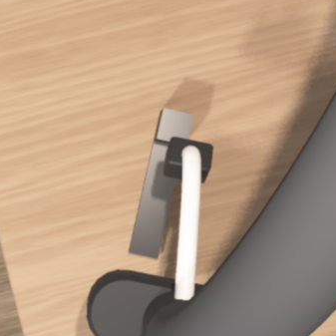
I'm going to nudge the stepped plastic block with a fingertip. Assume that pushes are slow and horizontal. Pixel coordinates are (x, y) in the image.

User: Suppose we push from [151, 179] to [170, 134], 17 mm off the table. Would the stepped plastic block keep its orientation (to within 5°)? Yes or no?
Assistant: Yes
